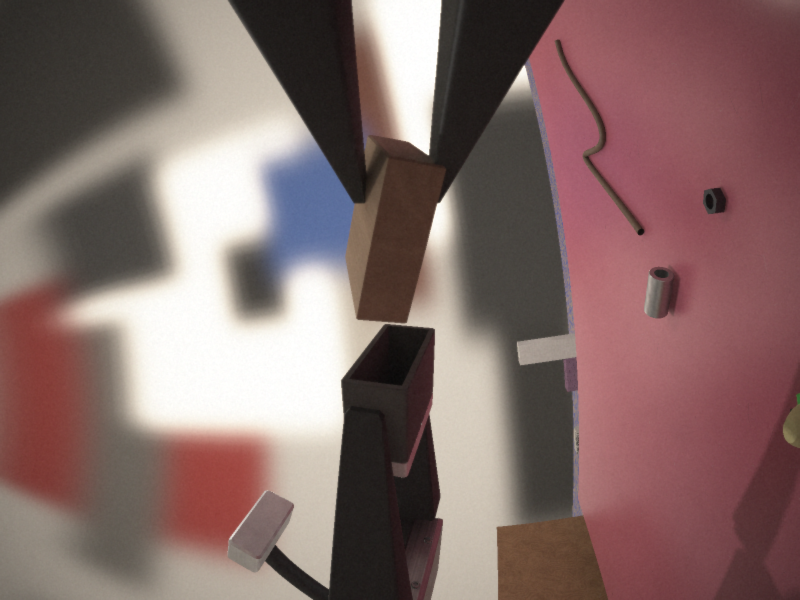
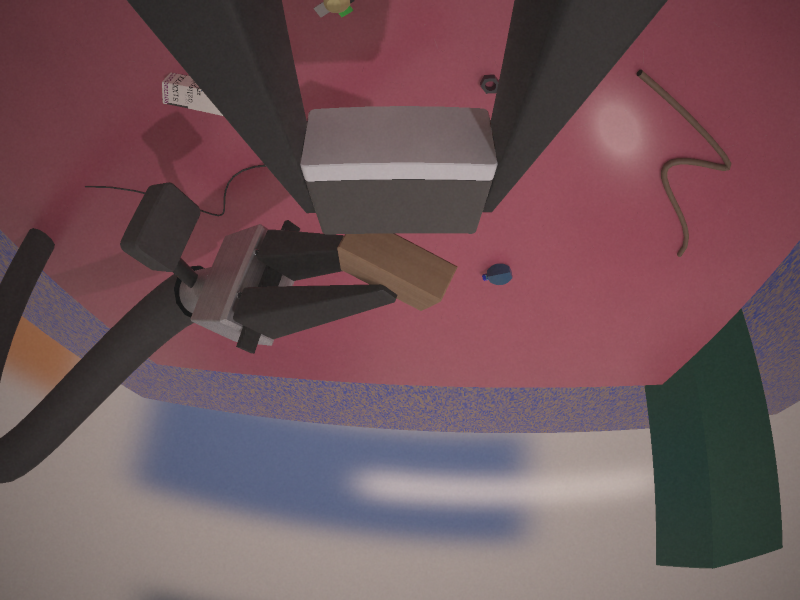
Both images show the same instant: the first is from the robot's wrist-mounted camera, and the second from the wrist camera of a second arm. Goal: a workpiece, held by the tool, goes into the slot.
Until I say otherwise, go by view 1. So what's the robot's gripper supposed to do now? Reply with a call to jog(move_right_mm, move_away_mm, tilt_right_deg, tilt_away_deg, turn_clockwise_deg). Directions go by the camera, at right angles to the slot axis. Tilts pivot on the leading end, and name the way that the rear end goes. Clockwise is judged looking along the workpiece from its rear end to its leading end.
jog(8.2, -2.1, -12, 10, 26)
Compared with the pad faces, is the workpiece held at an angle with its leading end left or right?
left
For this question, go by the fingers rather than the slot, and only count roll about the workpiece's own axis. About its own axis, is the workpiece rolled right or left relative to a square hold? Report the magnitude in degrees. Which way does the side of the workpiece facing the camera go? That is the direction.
right, 11 degrees
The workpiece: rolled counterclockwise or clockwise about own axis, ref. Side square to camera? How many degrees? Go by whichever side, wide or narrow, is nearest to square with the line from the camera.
counterclockwise, 13 degrees
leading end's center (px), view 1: (371, 287)
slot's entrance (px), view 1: (393, 351)
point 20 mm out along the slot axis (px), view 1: (393, 303)
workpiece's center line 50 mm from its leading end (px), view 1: (399, 156)
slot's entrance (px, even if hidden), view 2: (399, 205)
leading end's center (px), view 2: (398, 256)
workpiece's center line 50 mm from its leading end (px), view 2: (388, 276)
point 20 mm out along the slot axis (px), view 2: (399, 232)
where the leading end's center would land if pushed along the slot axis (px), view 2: (398, 225)
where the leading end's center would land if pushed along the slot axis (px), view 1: (373, 349)
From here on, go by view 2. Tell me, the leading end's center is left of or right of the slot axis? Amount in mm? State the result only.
left, 0.4 mm
